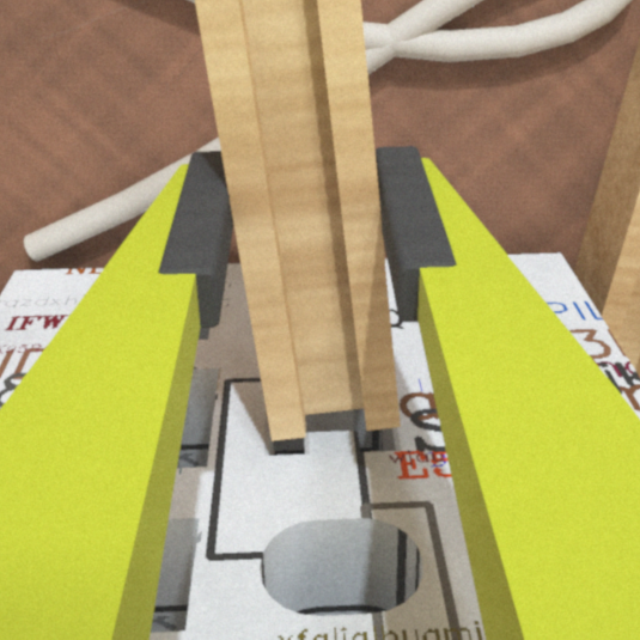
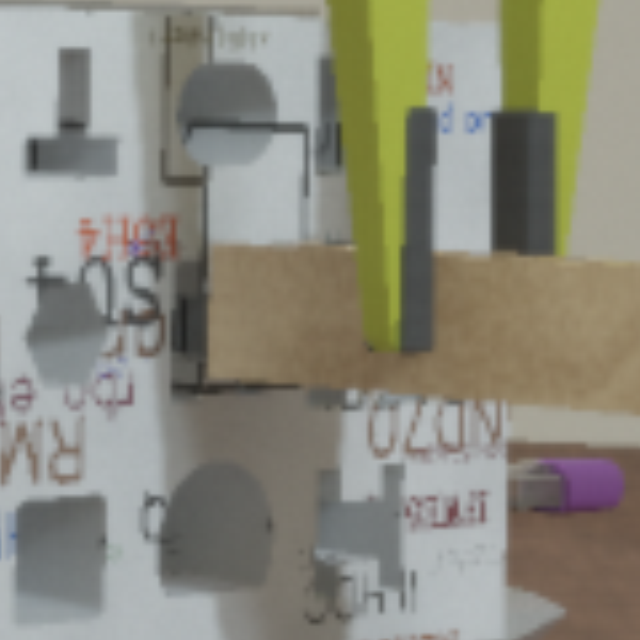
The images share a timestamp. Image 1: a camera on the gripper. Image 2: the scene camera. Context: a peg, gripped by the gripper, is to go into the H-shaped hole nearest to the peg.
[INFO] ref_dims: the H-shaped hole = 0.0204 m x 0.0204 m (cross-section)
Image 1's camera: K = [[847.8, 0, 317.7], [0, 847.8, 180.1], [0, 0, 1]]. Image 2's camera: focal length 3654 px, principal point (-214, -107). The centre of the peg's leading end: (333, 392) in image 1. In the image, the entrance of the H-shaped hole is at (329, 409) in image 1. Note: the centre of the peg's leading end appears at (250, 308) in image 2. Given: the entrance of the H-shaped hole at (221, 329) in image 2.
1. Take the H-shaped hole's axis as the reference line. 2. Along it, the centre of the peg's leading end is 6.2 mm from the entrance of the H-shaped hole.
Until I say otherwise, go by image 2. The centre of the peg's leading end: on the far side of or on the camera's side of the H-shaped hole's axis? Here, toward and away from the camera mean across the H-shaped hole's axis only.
Camera's side
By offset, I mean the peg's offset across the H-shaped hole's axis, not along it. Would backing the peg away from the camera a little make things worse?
No
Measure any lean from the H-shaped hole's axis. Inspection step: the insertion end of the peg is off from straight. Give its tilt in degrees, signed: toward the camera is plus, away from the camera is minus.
5°
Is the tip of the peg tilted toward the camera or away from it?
toward
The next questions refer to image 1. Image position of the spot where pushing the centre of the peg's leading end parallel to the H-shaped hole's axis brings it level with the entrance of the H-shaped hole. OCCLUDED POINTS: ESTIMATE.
(333, 423)
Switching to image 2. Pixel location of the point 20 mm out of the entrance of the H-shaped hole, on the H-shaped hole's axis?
(320, 340)
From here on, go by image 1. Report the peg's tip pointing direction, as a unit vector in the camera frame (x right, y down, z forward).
[0.11, 0.90, 0.41]
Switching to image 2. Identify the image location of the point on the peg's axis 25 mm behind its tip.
(386, 318)
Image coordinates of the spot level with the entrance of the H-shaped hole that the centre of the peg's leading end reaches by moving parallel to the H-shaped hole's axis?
(220, 305)
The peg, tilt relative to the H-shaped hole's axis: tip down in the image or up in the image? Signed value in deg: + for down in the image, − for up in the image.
2
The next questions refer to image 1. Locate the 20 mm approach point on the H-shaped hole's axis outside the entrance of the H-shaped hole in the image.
(328, 308)
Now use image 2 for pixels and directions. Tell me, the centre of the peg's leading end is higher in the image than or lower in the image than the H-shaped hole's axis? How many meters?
0.0035 m higher
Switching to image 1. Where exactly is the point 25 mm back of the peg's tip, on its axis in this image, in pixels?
(316, 260)
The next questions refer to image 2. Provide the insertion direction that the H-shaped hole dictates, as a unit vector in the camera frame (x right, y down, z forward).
[-0.64, 0.01, 0.77]
